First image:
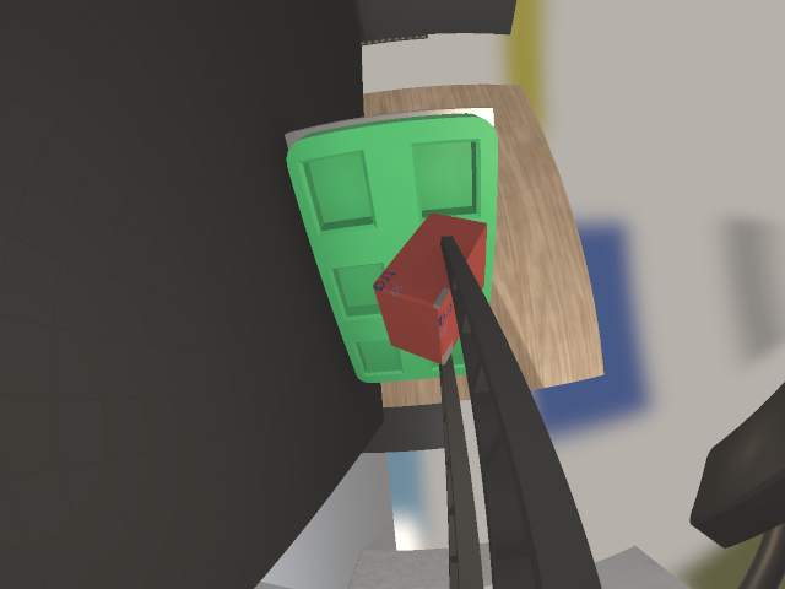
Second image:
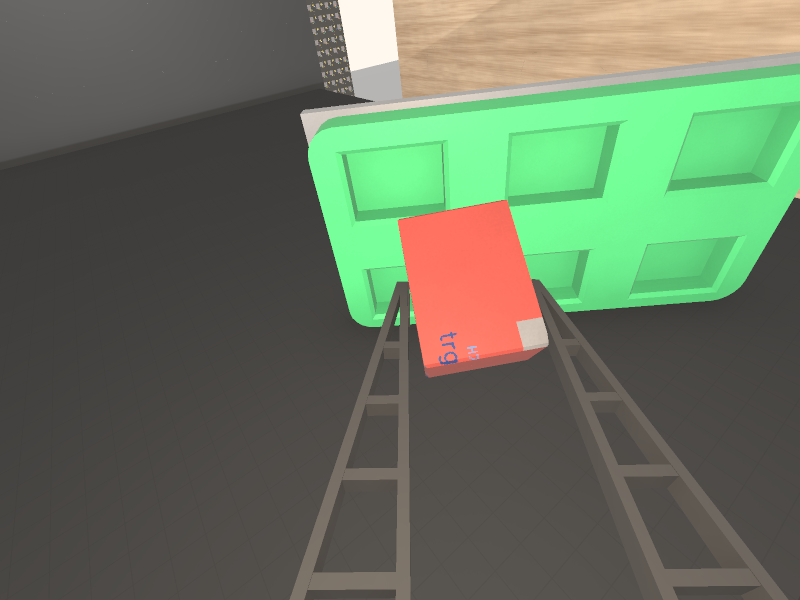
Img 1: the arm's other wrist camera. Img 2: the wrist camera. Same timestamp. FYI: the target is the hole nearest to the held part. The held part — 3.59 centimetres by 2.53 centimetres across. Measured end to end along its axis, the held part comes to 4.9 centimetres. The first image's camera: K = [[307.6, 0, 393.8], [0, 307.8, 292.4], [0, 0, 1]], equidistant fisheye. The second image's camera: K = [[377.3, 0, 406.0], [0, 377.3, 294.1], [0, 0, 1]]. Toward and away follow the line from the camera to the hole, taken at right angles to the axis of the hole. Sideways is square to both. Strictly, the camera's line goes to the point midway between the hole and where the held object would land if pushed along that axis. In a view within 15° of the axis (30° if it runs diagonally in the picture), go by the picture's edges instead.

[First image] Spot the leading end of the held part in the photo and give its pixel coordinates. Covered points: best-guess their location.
[460, 249]

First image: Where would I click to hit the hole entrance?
[448, 182]

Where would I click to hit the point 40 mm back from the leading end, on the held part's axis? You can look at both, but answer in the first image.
[421, 312]

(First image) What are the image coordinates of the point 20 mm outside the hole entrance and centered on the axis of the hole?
[455, 196]

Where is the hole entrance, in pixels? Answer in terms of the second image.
[396, 187]

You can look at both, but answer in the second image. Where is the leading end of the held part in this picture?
[450, 227]

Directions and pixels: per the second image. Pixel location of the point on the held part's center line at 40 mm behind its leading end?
[475, 336]

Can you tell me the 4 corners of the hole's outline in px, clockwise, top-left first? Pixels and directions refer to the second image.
[340, 156], [443, 145], [446, 215], [355, 223]

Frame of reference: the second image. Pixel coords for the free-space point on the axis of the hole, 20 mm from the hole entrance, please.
[395, 208]

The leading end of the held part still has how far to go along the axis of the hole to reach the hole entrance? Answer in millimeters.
35.8 mm

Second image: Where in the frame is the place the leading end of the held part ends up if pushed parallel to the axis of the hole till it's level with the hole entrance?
[442, 185]

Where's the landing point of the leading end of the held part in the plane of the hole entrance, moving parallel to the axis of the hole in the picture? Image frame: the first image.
[448, 215]

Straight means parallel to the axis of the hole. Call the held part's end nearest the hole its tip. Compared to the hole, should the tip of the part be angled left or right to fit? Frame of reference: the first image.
Left.

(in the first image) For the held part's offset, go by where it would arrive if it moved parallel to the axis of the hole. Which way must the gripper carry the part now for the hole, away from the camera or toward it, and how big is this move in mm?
Toward the camera, 18.3 mm.

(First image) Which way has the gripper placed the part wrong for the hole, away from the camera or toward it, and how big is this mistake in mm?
Away from the camera, 18.3 mm.

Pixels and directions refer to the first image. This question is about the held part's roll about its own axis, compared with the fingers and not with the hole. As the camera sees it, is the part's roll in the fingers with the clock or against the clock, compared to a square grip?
against the clock

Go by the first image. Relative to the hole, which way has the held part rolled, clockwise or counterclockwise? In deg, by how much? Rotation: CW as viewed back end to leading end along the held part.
Counterclockwise, 1 degree

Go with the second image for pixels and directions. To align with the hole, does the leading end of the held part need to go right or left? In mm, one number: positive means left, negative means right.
19.7
